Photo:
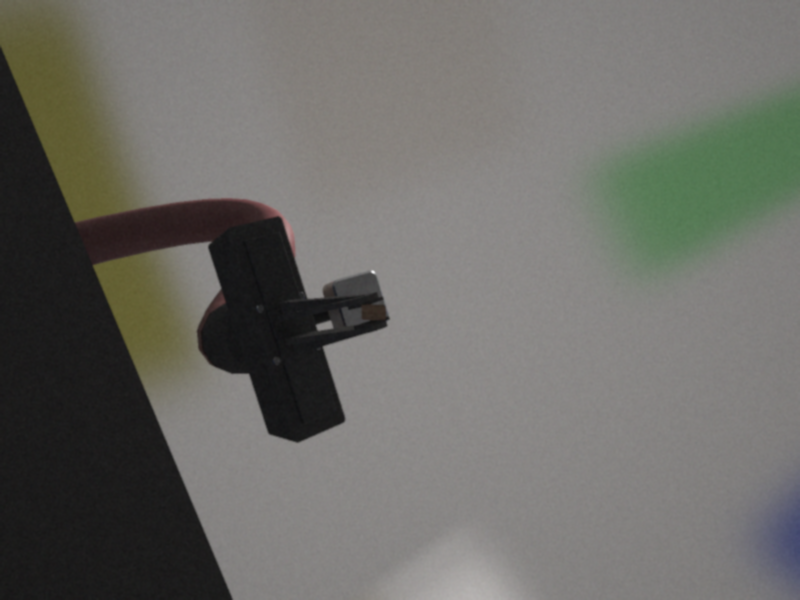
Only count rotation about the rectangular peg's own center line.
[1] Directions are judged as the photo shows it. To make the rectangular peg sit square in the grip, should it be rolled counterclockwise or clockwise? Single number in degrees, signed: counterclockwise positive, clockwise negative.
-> 17
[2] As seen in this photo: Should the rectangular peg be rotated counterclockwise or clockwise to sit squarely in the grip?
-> Counterclockwise
